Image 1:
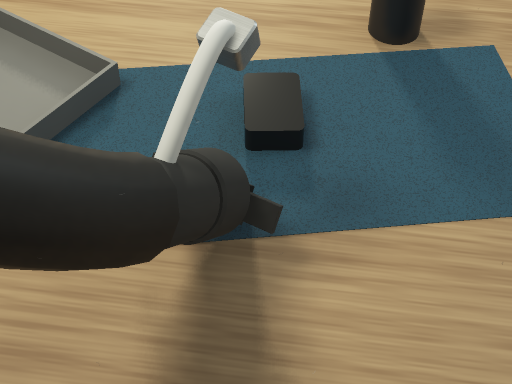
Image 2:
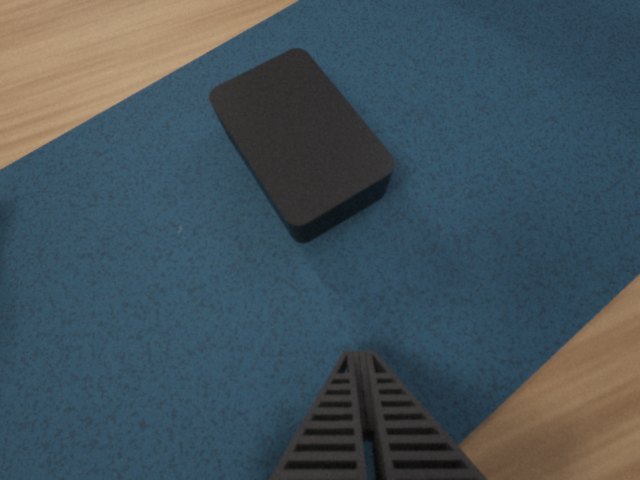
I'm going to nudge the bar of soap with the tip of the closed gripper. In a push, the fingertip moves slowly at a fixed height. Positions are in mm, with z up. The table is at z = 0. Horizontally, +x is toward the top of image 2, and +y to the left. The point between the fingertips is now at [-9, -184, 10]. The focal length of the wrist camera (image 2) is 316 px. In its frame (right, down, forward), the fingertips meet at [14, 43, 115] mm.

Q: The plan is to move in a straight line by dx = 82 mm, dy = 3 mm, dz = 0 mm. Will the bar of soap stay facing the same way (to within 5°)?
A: No.

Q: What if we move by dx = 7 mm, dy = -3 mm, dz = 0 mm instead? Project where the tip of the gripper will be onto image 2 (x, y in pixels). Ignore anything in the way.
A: [366, 336]

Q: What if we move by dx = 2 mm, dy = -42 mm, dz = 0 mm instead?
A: [475, 350]

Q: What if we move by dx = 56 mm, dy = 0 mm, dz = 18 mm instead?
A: [356, 196]

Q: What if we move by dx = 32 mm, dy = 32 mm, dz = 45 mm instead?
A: [246, 236]

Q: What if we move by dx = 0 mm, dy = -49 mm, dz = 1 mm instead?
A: [498, 357]
